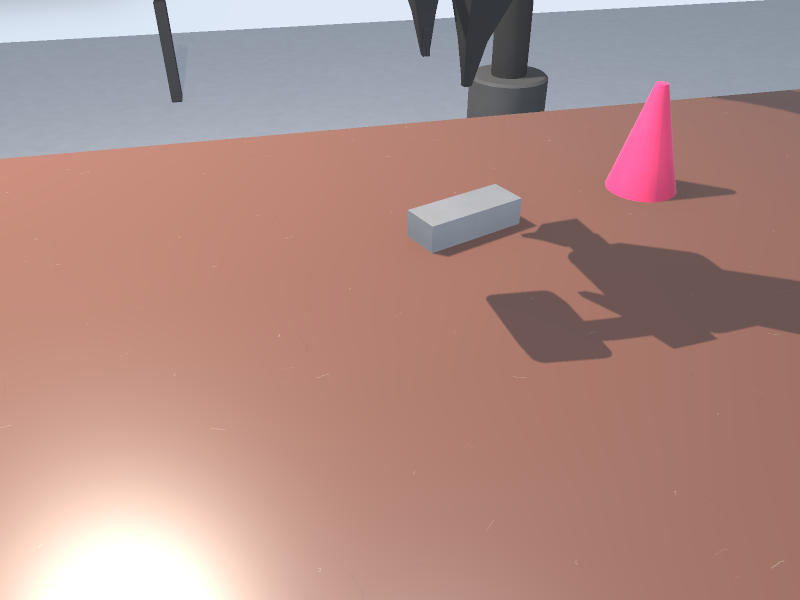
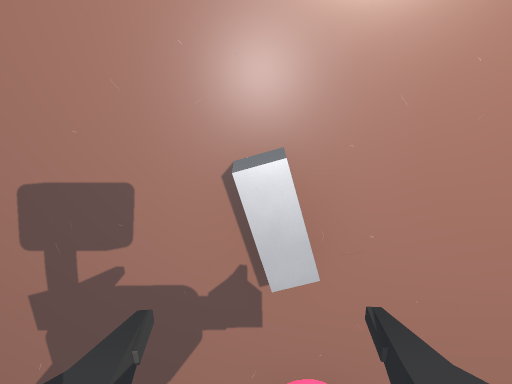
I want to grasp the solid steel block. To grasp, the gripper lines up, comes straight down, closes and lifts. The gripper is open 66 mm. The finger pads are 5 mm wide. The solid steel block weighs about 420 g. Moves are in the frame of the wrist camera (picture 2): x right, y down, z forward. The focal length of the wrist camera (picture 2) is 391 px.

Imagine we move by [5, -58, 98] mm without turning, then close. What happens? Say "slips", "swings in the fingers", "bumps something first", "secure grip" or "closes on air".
slips
